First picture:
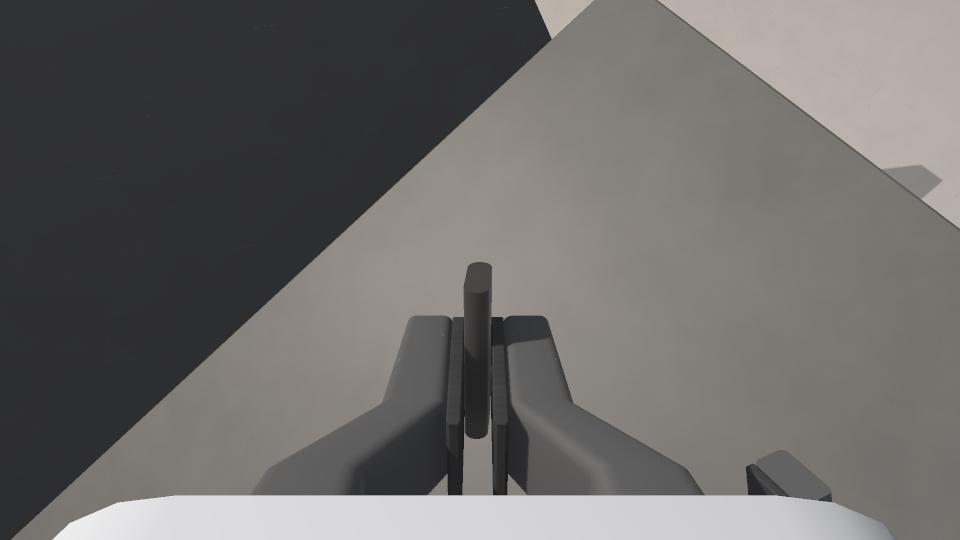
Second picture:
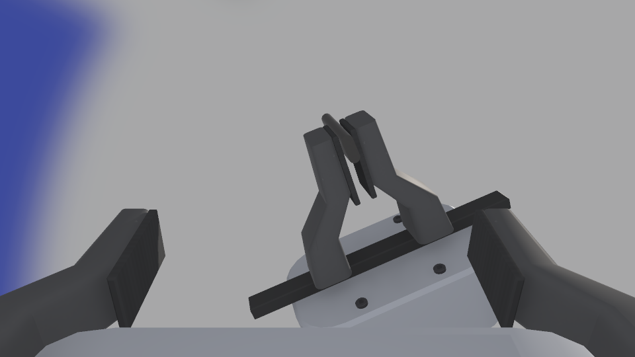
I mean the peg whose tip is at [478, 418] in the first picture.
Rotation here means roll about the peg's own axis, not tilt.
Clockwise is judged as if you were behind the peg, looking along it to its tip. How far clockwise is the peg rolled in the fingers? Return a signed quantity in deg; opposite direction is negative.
+4
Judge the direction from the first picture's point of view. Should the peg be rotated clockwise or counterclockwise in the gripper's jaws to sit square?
counterclockwise
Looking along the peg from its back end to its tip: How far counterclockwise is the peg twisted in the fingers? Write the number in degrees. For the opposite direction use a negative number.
-4
